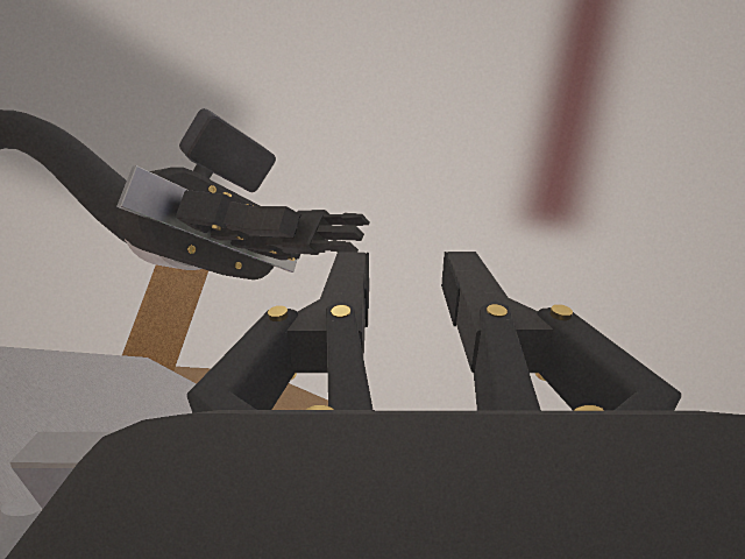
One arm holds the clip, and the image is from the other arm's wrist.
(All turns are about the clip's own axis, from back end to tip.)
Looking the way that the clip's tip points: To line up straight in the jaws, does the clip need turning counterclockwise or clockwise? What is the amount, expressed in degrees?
clockwise, 12°
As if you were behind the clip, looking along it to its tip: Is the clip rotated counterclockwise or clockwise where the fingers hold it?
counterclockwise
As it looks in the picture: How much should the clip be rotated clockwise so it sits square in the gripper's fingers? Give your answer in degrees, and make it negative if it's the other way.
-12
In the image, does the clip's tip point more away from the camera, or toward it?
toward
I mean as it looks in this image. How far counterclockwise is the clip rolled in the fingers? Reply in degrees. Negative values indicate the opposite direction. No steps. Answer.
-12
